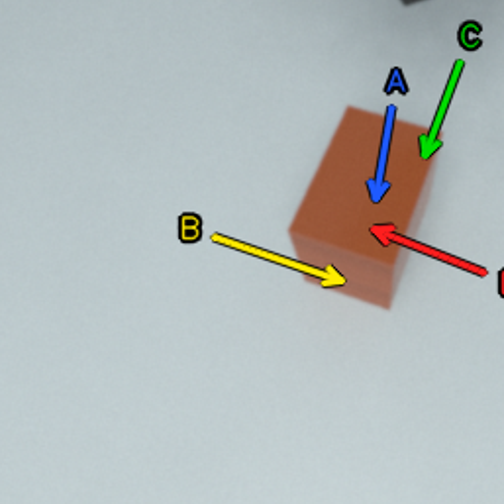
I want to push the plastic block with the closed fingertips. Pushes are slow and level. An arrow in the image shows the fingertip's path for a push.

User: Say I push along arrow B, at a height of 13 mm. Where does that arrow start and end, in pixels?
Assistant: From [214, 237] to [341, 280]

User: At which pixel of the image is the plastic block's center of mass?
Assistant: [369, 211]

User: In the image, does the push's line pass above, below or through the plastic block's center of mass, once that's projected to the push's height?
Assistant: Below it

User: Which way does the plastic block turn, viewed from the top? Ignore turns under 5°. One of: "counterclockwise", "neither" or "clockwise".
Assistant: counterclockwise
